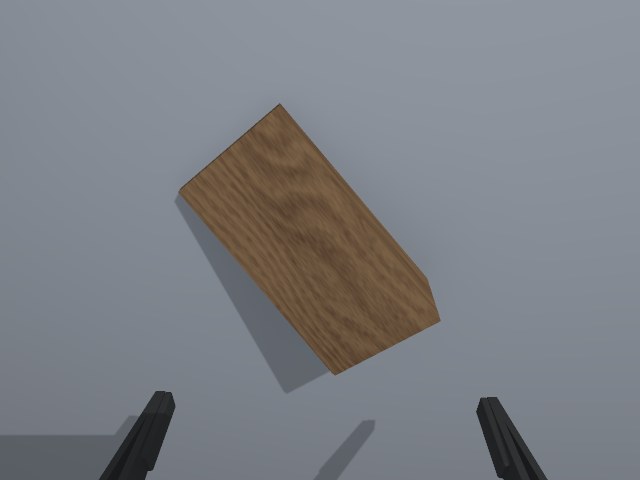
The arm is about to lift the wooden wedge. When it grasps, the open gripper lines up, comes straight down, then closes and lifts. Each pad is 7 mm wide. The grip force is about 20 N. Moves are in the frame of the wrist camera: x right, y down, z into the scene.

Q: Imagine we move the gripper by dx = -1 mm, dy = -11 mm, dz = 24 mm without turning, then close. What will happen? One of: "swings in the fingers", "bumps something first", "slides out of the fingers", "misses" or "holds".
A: slides out of the fingers

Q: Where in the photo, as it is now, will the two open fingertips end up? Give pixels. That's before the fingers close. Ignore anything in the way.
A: (194, 343) and (450, 347)

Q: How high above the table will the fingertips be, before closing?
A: 8 mm

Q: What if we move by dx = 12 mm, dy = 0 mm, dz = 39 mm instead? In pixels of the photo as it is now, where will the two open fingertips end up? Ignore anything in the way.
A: (237, 362) and (471, 366)

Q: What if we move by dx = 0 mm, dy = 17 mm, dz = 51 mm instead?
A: (215, 393) and (432, 397)

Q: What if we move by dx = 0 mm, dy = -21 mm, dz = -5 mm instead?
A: (167, 336) and (484, 341)

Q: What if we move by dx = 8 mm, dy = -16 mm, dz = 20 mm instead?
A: (217, 331) and (479, 335)

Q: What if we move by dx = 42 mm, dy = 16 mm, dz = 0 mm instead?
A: (307, 450) and (611, 456)
